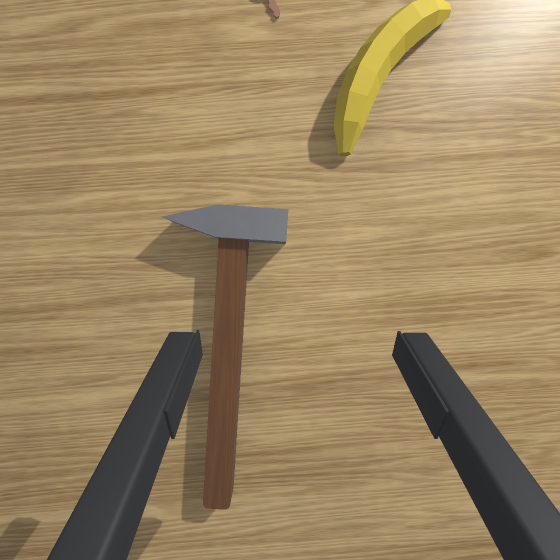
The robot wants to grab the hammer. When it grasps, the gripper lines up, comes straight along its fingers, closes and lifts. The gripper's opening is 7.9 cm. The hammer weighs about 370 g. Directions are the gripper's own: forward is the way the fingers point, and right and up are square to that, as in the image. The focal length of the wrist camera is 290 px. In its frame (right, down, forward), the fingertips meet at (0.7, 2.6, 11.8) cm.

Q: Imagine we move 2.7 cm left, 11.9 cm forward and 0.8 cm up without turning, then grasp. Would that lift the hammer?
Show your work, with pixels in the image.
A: Open fingertips: (201, 231) and (305, 232)
Their height above the table: 1.7 cm
Way in: a finger hits the hammer at (198, 230).
Answer: No.
